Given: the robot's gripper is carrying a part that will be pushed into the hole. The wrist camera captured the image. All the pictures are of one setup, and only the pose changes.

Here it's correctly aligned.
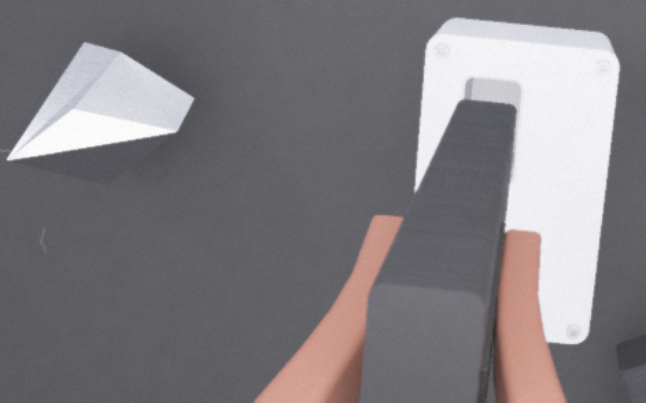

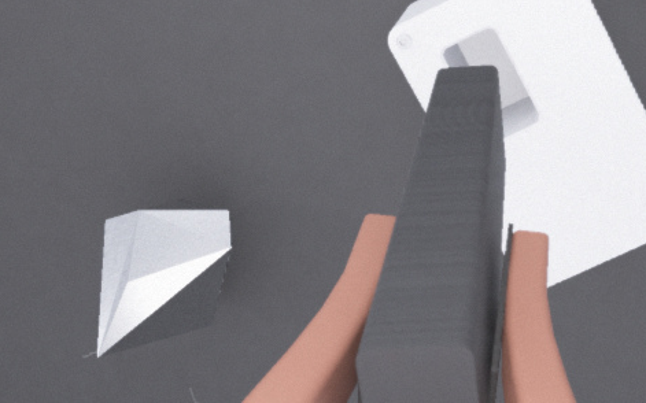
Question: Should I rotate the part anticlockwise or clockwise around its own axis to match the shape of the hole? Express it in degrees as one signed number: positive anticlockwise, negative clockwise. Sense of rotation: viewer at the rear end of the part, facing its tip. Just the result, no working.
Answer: 22.6

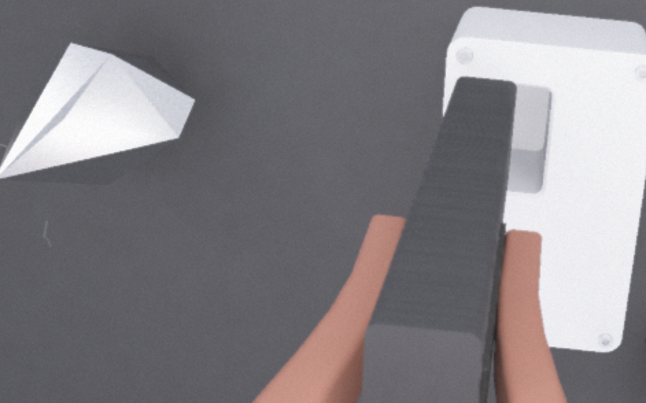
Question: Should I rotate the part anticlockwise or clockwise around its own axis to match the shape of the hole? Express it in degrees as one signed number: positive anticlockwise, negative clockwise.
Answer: 0.0

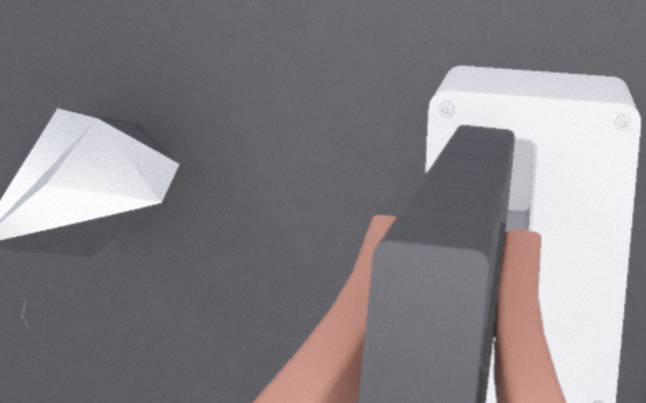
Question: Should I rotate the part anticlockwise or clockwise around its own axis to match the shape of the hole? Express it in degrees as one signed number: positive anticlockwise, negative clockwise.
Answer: 1.7
